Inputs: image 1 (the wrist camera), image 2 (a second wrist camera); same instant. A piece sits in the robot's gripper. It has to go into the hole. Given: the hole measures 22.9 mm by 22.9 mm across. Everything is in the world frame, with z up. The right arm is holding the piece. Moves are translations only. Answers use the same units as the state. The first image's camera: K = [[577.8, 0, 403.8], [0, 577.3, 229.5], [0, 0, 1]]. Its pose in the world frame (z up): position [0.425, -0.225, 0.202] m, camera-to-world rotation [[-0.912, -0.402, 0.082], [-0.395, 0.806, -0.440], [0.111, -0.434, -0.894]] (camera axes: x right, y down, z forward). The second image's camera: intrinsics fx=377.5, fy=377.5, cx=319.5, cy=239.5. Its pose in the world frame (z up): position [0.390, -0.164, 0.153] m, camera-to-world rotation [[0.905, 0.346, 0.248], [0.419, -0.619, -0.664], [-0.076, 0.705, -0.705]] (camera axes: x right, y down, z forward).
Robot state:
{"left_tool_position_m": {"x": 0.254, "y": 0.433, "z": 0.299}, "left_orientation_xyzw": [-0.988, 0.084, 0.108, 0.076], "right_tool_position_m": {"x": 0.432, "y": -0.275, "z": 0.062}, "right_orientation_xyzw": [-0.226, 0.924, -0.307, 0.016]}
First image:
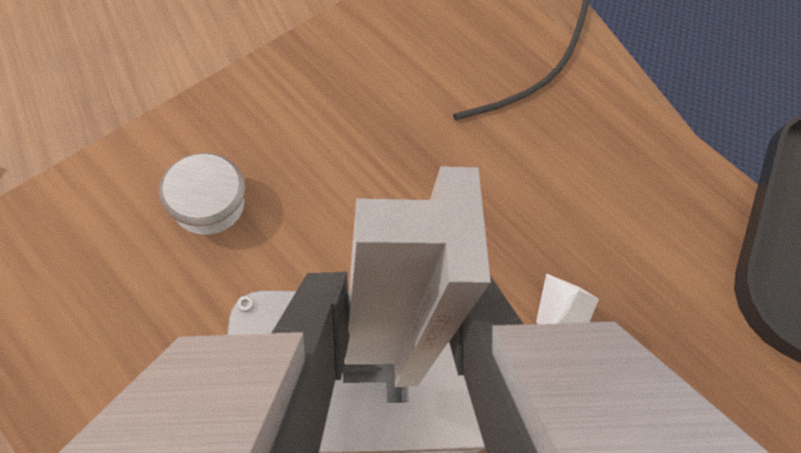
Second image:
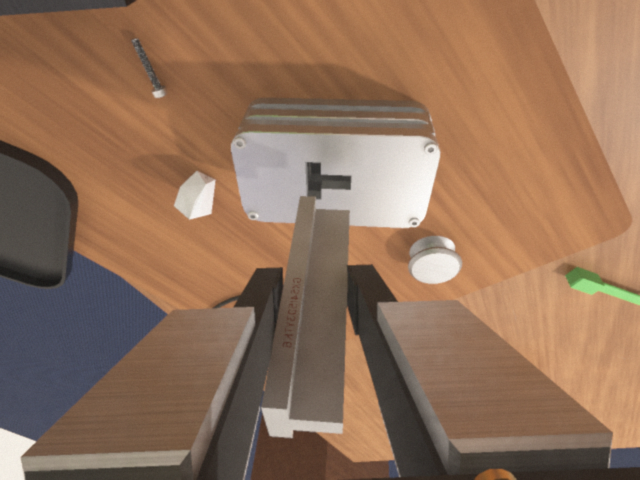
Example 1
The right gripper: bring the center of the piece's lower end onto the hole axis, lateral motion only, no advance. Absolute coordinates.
{"x": 0.432, "y": -0.275, "z": 0.062}
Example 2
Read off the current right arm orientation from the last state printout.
[-0.226, 0.924, -0.307, 0.016]
